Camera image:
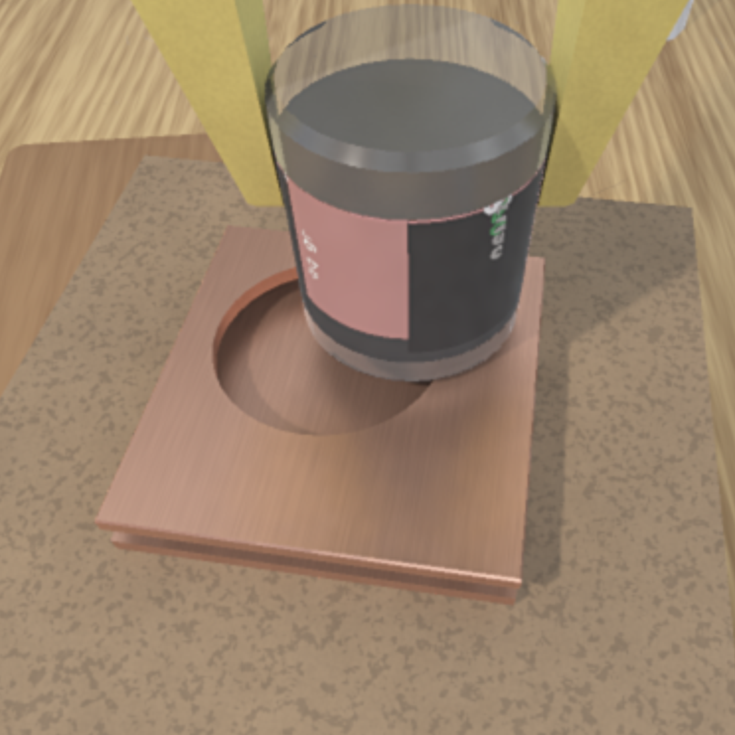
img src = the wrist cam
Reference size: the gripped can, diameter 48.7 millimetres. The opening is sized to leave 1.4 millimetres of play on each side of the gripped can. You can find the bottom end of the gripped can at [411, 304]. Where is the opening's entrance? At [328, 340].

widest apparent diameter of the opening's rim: 232 px
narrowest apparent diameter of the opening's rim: 172 px
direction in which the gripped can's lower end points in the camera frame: [0.00, 0.52, 0.86]
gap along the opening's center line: 0 mm
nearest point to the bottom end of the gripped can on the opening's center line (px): [328, 340]
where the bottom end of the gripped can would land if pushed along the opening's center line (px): [411, 305]
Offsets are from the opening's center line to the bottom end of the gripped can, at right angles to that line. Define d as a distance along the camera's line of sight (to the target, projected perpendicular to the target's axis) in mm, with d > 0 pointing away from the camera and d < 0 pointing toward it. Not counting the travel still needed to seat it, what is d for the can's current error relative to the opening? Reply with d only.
9
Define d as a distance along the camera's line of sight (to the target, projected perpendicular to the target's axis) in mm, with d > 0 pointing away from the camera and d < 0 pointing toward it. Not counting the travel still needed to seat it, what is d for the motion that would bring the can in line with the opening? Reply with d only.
-9
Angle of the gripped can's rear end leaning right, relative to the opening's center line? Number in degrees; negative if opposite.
0
